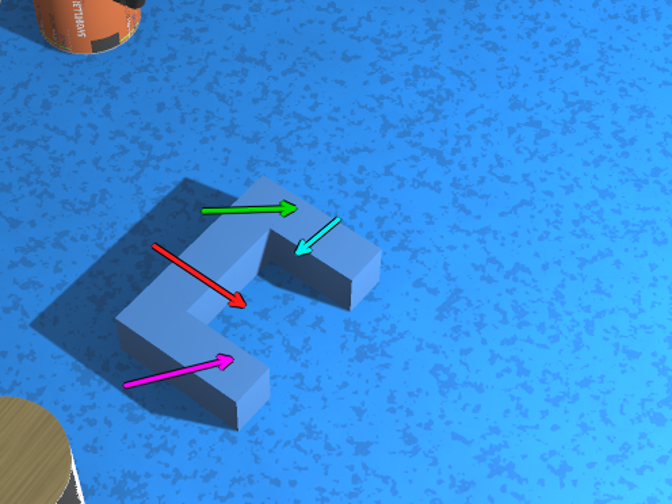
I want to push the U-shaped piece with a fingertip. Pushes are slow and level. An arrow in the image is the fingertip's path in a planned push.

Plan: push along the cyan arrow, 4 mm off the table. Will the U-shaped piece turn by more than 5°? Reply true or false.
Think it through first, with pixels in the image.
The push goes from (338, 219) to (297, 252).
In the image, it goes mostly left.
The center of mass is at (239, 291). Projected to the push's height, it's at (239, 302).
The push's line passes through the center of mass.
Pushing left, through the center of mass, slides it with almost no turn.
Answer: false
